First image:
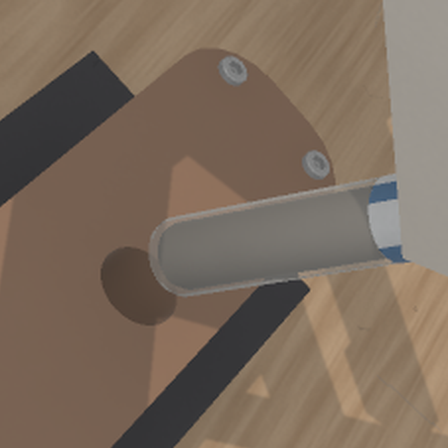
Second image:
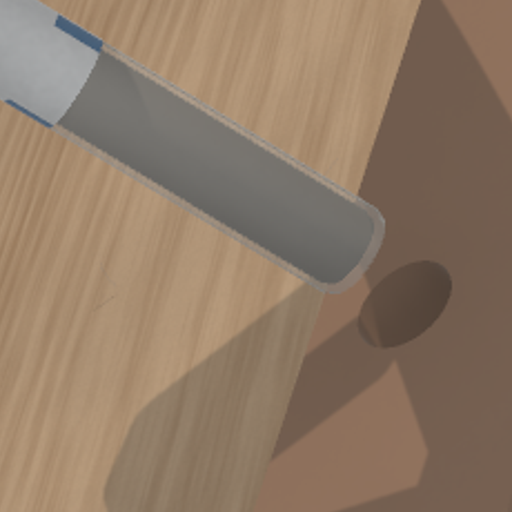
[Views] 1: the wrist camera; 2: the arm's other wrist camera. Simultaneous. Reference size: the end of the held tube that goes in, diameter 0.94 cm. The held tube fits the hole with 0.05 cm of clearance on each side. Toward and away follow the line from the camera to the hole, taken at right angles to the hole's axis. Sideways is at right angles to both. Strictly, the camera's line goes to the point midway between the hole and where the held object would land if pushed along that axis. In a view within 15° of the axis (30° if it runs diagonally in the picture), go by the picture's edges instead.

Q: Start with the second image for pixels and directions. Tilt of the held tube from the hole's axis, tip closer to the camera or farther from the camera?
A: Closer
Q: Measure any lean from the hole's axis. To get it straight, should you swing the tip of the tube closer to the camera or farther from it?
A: farther
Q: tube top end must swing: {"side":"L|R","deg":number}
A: {"side":"R","deg":14.3}
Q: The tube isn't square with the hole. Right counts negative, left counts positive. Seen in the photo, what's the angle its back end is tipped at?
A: 14.3°
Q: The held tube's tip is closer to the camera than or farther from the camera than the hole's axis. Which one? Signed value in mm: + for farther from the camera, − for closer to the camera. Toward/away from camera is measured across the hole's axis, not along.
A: 0.0
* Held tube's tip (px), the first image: (174, 258)
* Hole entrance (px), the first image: (139, 286)
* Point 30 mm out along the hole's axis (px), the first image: (282, 170)
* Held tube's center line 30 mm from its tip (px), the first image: (381, 221)
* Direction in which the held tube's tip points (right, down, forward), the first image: [-0.86, 0.06, 0.51]
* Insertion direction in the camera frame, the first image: [-0.67, 0.35, 0.65]
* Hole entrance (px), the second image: (403, 304)
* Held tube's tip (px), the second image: (357, 255)
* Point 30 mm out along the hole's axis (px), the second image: (217, 108)
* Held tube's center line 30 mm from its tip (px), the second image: (90, 93)
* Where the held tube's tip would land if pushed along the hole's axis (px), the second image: (403, 303)
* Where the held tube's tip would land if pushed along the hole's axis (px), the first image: (139, 286)
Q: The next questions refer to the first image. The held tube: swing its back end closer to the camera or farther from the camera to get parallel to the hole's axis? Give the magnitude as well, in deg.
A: Closer, 1.2 deg
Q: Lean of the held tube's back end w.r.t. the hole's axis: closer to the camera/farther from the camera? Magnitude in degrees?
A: Farther, 1.2 deg
